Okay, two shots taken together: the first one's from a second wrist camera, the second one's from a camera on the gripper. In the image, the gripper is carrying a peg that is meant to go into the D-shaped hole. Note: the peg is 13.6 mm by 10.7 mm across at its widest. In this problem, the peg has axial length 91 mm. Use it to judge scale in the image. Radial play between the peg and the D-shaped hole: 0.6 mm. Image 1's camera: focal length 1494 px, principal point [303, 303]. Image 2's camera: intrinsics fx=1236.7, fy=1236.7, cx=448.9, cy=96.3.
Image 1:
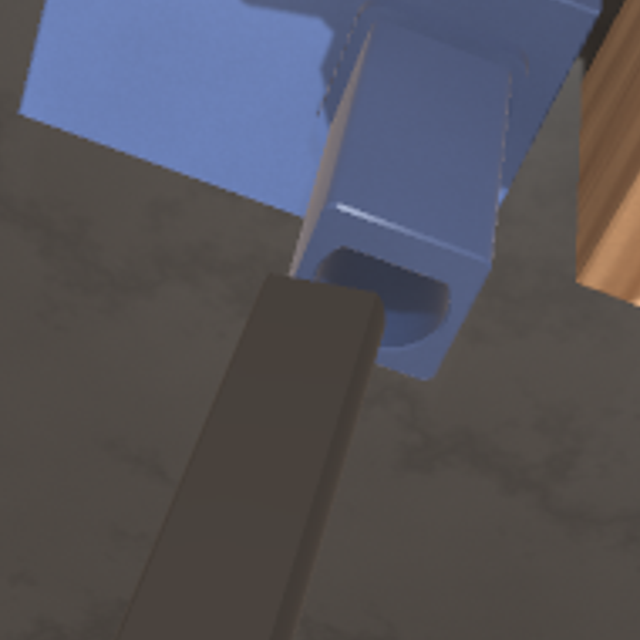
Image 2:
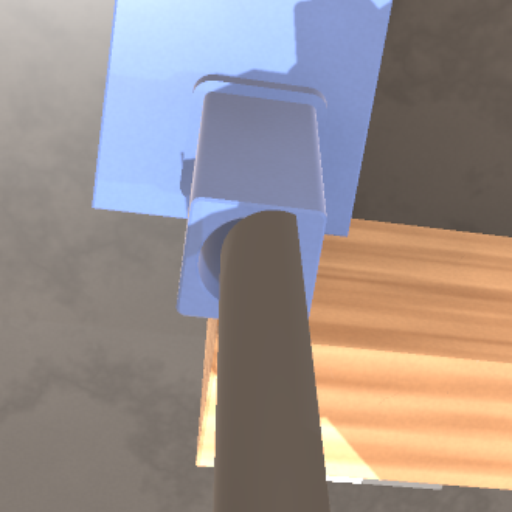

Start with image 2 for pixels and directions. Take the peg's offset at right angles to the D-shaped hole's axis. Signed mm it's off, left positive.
-2.8 mm
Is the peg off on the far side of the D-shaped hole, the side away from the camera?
No
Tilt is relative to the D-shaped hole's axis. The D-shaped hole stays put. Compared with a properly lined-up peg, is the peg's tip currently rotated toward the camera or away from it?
The tip is rotated 4° away from the camera.
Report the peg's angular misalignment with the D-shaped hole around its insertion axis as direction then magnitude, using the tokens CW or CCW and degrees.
CCW 15
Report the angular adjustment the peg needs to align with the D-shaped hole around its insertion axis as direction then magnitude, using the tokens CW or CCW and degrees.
CW 15
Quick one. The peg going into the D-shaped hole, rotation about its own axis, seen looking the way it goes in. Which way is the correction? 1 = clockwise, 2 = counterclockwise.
1
